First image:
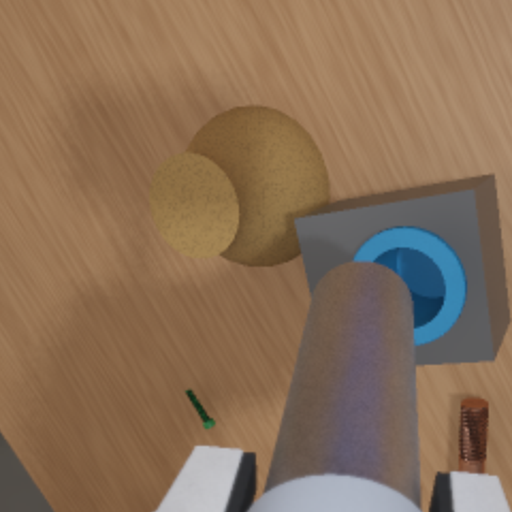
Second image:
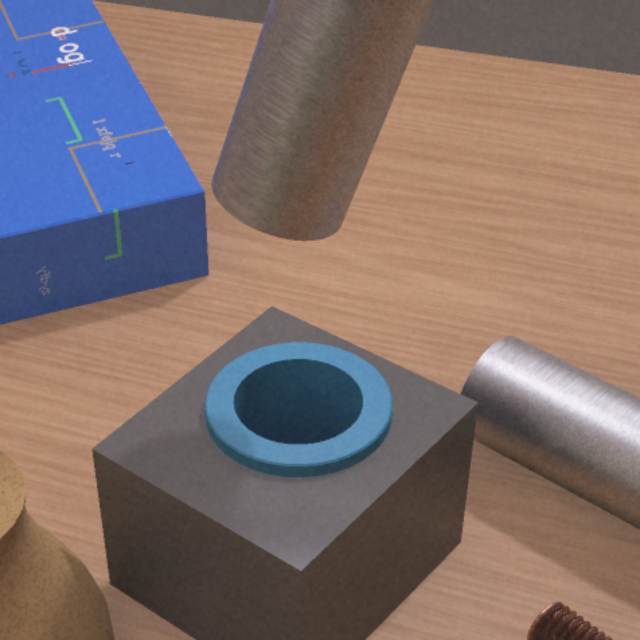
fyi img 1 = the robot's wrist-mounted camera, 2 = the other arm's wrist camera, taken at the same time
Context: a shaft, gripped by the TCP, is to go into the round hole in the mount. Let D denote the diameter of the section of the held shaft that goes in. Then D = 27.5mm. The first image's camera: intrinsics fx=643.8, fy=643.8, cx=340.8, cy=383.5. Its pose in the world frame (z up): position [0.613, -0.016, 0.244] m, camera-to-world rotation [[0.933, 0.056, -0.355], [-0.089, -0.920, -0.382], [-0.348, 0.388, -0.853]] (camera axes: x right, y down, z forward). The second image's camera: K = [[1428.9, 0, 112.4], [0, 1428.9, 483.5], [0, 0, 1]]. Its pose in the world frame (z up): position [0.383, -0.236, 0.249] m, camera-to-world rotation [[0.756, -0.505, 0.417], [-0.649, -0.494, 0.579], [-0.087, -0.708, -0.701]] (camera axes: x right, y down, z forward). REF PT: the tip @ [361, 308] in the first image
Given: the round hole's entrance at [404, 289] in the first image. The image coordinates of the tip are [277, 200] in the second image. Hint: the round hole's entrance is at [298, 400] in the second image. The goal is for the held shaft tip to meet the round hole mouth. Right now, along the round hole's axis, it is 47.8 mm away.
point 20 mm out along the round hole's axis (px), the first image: [387, 306]
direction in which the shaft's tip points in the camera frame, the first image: [0.07, -0.56, 0.83]
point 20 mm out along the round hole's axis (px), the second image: [298, 329]
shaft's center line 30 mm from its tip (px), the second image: [327, 64]
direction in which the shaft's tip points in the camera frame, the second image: [-0.23, 0.71, 0.67]
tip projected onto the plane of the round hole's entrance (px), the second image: [278, 381]
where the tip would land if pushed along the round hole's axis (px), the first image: [407, 267]
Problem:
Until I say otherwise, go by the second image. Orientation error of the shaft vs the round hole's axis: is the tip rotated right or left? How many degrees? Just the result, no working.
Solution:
left, 18°
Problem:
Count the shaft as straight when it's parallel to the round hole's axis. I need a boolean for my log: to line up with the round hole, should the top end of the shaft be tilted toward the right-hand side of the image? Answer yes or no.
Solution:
no
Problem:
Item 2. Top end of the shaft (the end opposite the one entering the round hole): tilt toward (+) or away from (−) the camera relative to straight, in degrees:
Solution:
-3°
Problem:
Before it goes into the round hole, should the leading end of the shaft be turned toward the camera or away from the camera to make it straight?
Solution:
away
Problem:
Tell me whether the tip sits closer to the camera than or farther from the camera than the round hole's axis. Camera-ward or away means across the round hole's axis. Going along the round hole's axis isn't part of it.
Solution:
farther
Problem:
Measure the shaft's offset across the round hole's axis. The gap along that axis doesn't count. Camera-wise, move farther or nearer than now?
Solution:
Nearer
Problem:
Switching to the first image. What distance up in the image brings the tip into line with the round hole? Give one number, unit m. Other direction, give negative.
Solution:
-0.0076
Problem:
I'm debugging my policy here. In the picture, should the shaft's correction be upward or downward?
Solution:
Downward
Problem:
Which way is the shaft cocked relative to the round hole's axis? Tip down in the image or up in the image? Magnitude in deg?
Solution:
up, 9°
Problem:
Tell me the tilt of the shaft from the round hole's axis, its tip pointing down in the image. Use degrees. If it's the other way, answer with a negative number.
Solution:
-9
